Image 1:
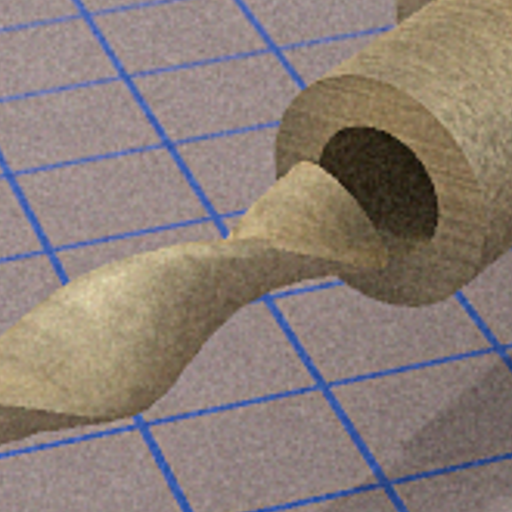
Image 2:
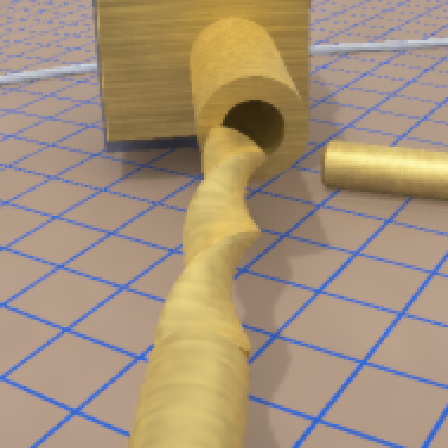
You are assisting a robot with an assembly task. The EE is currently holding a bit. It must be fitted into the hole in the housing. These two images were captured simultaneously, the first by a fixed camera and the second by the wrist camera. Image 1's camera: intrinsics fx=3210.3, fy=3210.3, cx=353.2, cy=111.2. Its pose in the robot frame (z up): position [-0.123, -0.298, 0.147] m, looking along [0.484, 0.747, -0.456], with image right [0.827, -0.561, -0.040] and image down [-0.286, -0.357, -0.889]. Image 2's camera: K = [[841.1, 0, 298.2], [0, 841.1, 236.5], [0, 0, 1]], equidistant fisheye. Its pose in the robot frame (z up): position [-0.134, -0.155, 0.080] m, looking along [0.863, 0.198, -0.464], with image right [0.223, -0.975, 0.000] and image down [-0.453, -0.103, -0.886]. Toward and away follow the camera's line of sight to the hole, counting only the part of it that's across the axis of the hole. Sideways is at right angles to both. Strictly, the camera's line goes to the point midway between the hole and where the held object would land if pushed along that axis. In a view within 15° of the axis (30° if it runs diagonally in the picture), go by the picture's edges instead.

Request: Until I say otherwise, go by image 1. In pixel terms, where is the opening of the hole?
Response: (377, 192)
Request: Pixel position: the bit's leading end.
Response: (341, 214)
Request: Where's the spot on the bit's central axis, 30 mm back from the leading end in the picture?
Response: (54, 376)
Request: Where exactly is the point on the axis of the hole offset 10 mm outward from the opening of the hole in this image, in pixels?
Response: (302, 247)
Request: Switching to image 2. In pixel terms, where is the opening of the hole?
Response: (253, 130)
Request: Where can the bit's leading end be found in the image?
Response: (237, 146)
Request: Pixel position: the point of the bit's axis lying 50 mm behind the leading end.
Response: (209, 302)
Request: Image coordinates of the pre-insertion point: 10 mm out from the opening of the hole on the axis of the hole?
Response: (259, 151)
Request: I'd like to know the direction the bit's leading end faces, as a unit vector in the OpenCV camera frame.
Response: [0.00, -0.47, 0.88]
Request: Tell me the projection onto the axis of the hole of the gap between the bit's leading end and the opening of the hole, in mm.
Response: 0.8 mm
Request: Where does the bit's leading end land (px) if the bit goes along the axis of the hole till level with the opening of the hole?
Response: (236, 144)
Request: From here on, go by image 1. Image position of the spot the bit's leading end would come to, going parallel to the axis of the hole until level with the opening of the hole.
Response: (347, 210)
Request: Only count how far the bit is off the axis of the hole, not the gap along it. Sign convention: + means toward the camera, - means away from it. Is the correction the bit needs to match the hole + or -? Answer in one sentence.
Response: The correction is +.
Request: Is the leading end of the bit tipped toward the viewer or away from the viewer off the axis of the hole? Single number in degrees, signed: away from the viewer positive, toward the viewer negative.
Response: -6
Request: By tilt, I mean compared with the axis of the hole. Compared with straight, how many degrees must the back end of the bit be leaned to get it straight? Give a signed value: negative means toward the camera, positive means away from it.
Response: -6°
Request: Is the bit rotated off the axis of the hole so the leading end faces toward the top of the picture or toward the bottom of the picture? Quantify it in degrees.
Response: Down, 6°
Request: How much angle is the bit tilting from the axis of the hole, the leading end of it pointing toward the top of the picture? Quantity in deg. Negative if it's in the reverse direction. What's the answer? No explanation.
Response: -6
